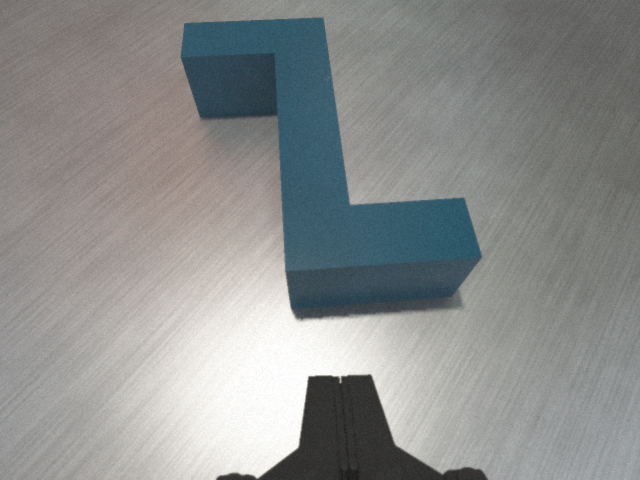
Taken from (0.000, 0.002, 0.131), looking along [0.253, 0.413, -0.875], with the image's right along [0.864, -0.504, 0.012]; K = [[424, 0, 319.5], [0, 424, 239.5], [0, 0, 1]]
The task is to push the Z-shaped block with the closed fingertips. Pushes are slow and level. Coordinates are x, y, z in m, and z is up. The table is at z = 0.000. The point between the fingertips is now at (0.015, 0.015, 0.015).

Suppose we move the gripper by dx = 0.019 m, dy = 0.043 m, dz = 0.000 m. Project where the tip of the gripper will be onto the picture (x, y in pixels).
(320, 235)

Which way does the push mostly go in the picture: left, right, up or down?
up

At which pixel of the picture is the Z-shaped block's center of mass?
(308, 150)

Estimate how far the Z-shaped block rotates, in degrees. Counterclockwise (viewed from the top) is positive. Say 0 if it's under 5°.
0
